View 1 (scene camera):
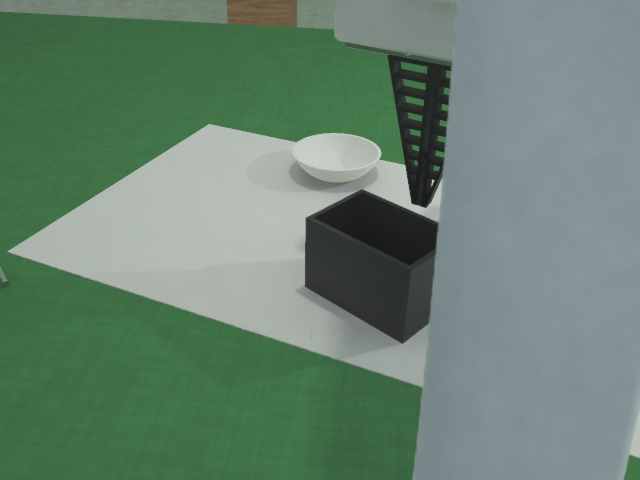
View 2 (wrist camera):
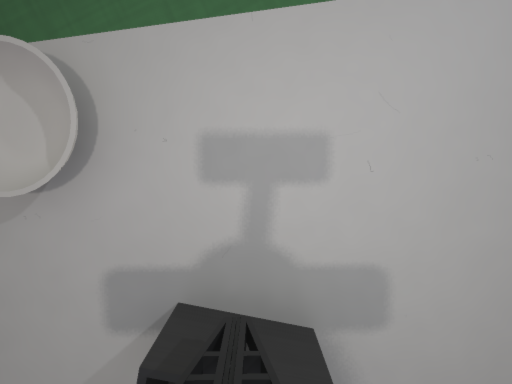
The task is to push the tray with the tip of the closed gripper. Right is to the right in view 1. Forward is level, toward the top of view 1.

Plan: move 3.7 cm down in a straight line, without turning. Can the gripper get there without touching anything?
Yes
